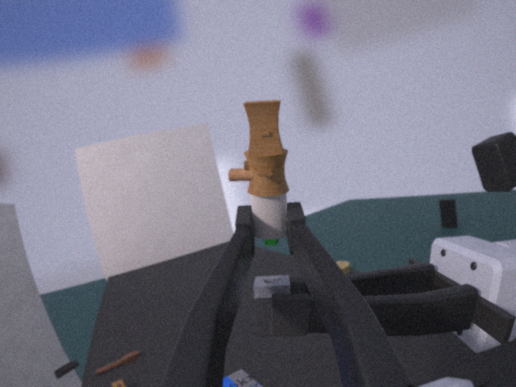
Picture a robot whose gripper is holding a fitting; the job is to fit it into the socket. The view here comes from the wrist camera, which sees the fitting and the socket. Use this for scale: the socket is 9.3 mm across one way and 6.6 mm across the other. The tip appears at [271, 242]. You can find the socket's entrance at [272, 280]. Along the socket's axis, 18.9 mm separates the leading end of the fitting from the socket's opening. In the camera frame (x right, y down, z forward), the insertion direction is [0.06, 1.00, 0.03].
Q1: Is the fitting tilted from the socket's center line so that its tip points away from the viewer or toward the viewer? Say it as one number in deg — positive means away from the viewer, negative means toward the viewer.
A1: +21
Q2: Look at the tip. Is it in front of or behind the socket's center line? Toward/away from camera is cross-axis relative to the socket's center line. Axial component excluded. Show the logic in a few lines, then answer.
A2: Tip at [271, 242], socket at [272, 280]
Gap along the axis ≈ 18.9 mm
Pushed straight in, it lands at [273, 274]
Its miss has a component of 6.3 px away from the viewer
Scale that way ≈ 0.59 px/mm
Offset = 6.3 / 0.59 = 10.7 mm
Final answer: Behind
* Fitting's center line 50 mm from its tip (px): [266, 156]
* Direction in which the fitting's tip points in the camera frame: [0.07, 0.92, 0.40]
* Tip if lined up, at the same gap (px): [270, 247]
